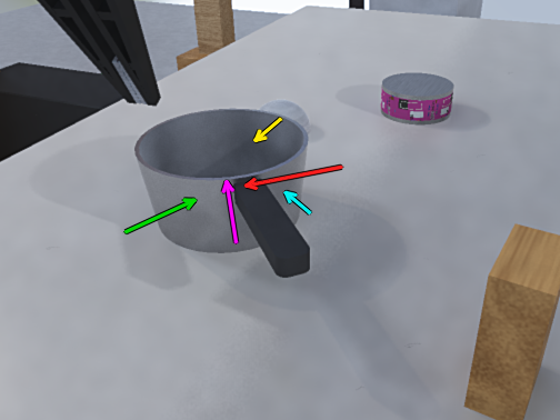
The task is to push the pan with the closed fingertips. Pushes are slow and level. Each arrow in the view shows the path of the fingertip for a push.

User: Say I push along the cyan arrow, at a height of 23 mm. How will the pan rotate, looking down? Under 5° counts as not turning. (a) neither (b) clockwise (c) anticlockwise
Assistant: c
